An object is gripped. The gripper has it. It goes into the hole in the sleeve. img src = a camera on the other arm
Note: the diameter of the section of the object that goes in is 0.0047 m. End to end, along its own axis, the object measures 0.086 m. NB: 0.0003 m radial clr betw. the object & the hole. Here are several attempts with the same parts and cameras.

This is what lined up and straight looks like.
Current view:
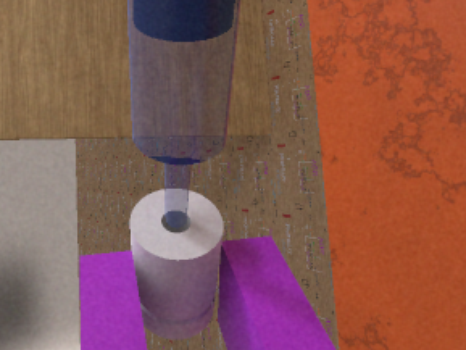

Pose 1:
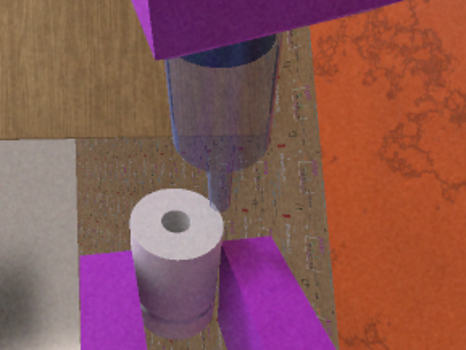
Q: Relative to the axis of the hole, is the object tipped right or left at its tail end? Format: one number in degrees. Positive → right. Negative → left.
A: -3.7
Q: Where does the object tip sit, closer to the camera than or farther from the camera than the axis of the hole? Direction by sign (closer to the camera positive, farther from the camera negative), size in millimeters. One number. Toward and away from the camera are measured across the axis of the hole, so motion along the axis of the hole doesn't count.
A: -4
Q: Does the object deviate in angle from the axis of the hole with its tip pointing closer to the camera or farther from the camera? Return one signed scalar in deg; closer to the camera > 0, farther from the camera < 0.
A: -12.2
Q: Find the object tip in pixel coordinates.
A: (219, 203)
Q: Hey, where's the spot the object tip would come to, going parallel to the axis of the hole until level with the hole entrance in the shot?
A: (219, 209)

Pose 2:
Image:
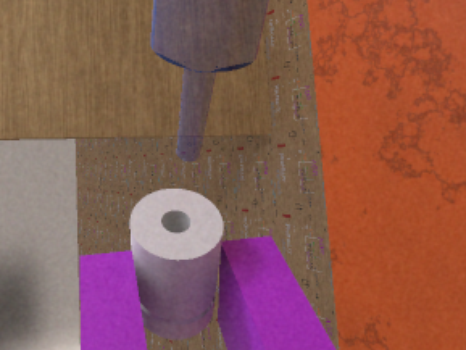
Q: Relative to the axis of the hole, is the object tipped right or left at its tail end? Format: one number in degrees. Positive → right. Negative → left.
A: 4.1
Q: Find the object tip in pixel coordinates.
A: (188, 154)
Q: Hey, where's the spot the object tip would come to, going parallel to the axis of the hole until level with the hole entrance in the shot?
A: (184, 221)

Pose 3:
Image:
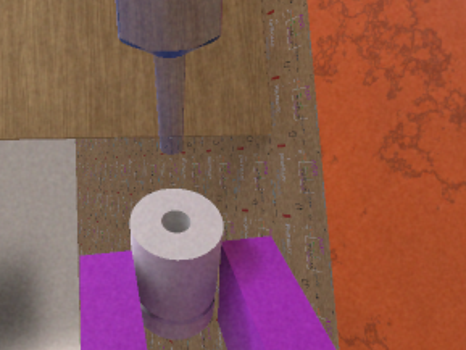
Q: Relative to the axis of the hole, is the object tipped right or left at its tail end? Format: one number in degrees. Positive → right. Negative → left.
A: -2.0
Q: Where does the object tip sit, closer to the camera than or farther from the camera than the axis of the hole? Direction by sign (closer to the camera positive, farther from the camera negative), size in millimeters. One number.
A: 0
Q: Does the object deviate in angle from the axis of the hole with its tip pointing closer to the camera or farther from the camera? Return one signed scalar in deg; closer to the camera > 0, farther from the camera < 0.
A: 6.6
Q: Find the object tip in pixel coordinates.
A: (171, 148)
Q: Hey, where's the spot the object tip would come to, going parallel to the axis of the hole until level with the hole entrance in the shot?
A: (170, 219)

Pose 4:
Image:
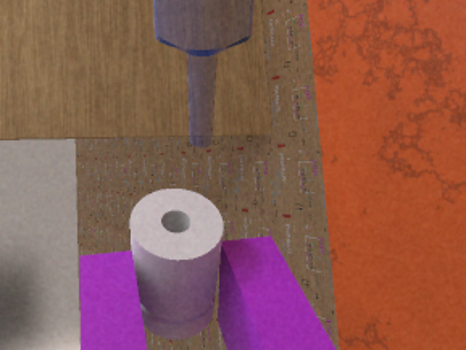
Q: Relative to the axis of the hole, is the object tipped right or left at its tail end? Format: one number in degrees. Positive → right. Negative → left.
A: -2.3
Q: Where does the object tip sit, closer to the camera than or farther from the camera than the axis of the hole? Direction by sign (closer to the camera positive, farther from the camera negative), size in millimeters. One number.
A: -5
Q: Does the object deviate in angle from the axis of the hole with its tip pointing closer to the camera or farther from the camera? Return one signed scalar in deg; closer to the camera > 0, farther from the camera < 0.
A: 6.7
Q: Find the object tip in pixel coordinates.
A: (200, 141)
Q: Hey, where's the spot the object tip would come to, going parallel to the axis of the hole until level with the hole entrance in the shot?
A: (197, 201)

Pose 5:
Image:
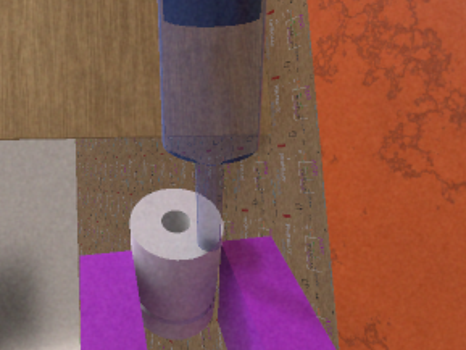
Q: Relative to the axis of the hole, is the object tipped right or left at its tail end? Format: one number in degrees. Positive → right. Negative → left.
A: -3.2
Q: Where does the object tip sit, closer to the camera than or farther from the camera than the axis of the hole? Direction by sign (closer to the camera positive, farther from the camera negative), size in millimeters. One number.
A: 5
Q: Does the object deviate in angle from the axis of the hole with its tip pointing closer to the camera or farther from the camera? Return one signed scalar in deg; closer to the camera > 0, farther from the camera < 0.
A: 11.8
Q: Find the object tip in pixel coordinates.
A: (208, 244)
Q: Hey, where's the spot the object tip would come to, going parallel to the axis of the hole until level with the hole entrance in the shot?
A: (208, 246)

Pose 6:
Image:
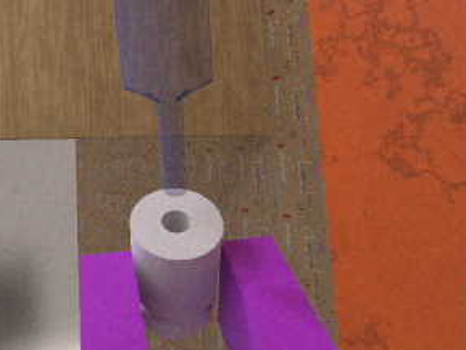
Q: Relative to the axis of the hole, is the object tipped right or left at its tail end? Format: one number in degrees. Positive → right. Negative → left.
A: -5.7
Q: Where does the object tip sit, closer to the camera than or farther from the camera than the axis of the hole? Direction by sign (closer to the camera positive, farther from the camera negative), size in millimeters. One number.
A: 0
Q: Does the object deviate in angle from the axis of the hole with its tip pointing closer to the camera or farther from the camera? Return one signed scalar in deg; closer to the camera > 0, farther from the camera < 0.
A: 18.6
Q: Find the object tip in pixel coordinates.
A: (175, 191)
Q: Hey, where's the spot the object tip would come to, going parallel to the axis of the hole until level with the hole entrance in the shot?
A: (174, 220)

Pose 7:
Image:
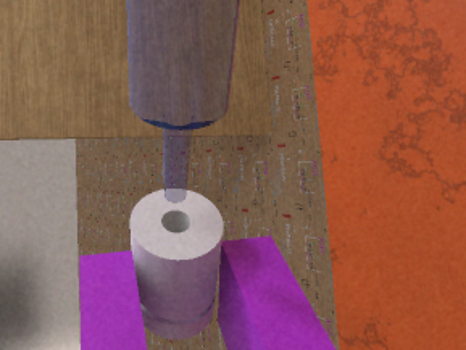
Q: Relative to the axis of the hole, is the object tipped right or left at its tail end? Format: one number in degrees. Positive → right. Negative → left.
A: 0.4
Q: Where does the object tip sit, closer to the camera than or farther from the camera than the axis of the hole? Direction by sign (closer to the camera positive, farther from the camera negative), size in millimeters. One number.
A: 0
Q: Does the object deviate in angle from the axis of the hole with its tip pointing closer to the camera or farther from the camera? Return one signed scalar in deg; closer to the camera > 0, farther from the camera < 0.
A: 0.2
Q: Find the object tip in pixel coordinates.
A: (175, 195)
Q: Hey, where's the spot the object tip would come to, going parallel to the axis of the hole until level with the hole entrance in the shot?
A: (174, 221)
